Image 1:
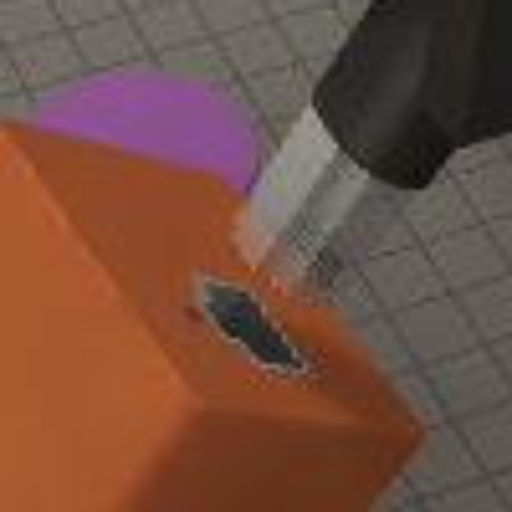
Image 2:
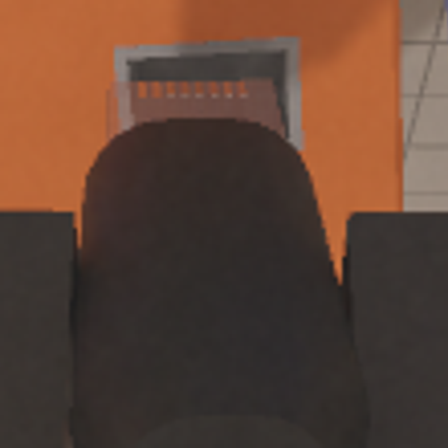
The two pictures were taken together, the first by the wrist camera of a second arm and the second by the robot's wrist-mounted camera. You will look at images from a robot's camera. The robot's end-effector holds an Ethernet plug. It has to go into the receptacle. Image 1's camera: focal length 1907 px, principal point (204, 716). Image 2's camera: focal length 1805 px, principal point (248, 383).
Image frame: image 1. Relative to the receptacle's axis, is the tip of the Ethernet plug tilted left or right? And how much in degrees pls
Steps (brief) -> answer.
Tip at (282, 264)
20 mm back along its center line: (398, 98)
If it were straight, that would be at (402, 96)
The difference has a component of 2.4 px left
At about 10.85 px/mm, that's 2.4 / 10.85 = 0.2 mm
Its tail end leans asin(0.2 / 20) = 1° that way, so its tip points right
Answer: Right, 1°
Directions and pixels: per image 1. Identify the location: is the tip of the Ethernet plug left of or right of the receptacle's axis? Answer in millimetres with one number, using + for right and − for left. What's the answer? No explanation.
-1.0
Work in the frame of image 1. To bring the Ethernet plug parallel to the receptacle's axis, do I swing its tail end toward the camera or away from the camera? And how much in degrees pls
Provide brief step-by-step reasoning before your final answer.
If it were straight, the Ethernet plug would be seen about 70° from end-on
It's seen about 66° from end-on
Its tail end leans 70 - 66 = 4° toward the camera, so its tip points away from the camera
Answer: Away, 4°
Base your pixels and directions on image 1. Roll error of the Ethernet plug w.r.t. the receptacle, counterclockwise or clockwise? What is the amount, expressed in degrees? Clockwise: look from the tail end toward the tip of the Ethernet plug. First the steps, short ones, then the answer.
Across its tip, its midline runs from (256, 225) to (308, 303)
Matched to the receptacle, that would run from (253, 224) to (311, 304)
So it's rolled about 4° clockwise
Answer: Clockwise, 4°
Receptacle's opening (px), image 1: (251, 325)
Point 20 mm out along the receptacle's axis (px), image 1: (367, 163)
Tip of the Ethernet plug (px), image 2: (191, 124)
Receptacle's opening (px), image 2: (209, 99)
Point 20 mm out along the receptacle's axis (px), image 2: (212, 180)
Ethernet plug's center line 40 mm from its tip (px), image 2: (215, 374)
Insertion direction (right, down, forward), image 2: [-0.03, -0.41, 0.91]
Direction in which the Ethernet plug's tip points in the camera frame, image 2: [-0.06, -0.45, 0.89]
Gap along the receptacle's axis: 6.7 mm
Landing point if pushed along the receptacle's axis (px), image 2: (191, 99)
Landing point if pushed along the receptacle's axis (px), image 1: (244, 316)
